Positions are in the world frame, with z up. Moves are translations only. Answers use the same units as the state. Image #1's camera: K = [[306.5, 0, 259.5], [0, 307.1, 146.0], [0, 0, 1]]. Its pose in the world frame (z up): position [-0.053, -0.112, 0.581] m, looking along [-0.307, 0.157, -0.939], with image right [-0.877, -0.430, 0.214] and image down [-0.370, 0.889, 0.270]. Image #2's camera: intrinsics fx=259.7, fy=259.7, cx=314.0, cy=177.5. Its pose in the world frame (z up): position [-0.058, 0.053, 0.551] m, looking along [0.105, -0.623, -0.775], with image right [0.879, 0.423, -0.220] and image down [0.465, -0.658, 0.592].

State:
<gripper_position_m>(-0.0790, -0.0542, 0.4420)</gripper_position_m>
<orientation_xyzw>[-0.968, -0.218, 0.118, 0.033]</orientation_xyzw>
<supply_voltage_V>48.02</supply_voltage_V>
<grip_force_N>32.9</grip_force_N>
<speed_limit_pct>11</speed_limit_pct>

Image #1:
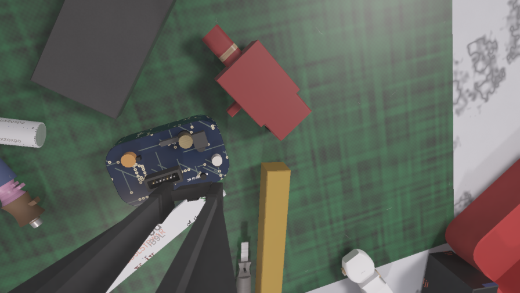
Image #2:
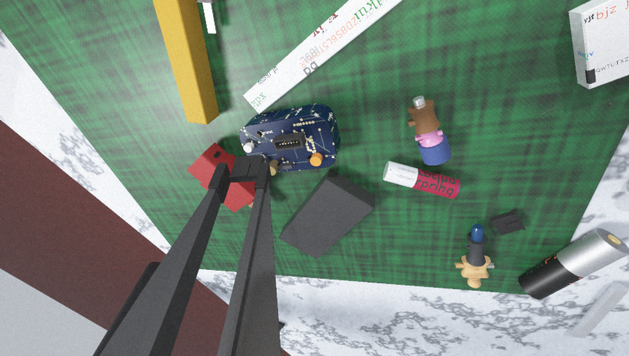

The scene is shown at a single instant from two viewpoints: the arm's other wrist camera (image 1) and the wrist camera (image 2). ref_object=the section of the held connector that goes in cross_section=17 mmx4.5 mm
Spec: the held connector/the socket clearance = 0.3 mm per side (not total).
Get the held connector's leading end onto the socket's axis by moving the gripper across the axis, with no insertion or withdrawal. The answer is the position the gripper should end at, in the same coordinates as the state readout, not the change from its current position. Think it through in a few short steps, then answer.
Now at (-0.0790, -0.0542, 0.4420)
Move by (0.0156, 0.0095, 0.0000)
x: -0.0790 + 0.0156 = -0.0634
y: -0.0542 + 0.0095 = -0.0447
z: 0.4420 + 0.0000 = 0.4420
So: (-0.0634, -0.0447, 0.4420)
